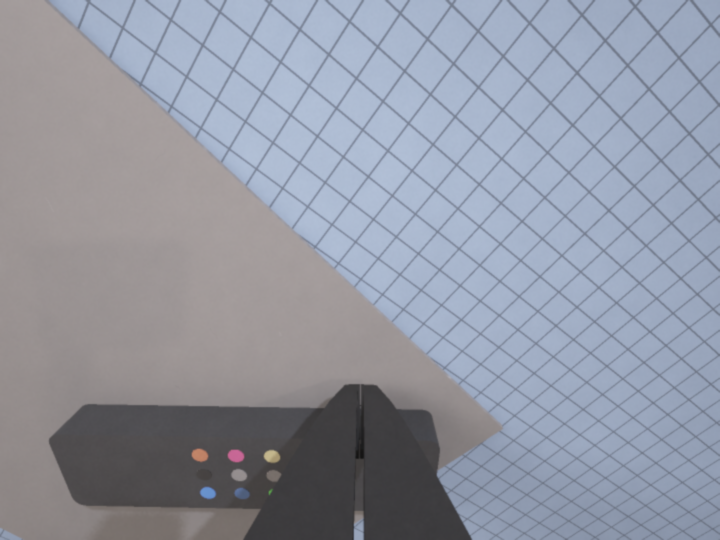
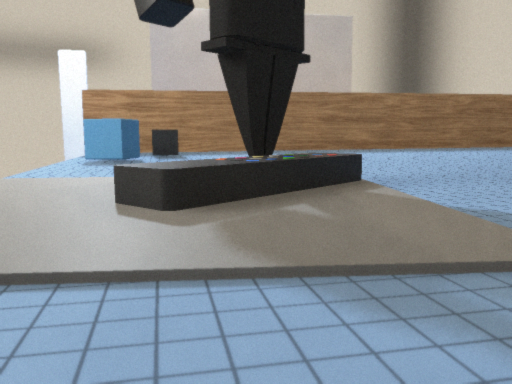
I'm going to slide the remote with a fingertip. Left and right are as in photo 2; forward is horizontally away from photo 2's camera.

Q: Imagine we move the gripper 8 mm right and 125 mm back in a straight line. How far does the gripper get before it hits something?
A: About 25 mm
